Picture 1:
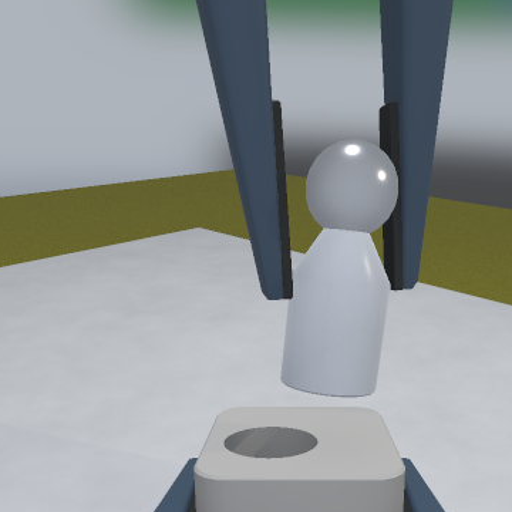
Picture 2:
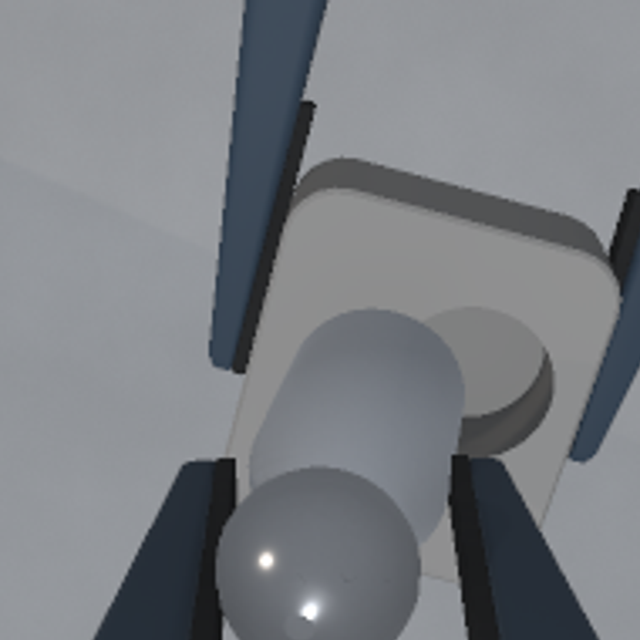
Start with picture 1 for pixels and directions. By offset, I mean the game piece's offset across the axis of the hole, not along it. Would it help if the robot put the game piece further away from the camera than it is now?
Yes

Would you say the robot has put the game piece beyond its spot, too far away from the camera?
No

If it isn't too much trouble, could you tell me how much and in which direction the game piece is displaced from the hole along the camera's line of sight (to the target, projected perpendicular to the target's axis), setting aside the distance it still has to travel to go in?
2.0 mm toward the camera

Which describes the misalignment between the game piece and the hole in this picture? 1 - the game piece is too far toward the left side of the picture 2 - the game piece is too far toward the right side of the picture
2

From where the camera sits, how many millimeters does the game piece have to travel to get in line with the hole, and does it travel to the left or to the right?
13.2 mm, to the left

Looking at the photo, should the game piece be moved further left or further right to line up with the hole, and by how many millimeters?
Further left, 13.2 mm

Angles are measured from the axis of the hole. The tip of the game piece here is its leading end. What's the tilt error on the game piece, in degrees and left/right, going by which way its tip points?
6° left

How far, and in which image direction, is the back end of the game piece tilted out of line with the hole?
6° to the right

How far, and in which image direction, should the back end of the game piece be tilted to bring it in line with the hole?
6° to the left
